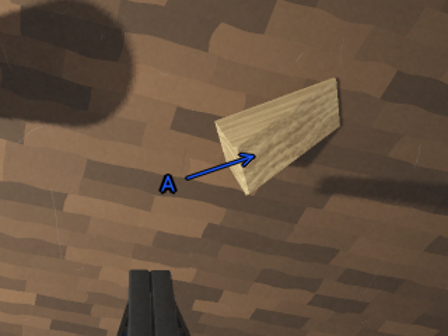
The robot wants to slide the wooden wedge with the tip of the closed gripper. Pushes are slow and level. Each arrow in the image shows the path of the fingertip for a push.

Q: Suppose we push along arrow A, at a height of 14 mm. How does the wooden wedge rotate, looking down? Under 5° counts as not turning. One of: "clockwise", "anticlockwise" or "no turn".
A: anticlockwise
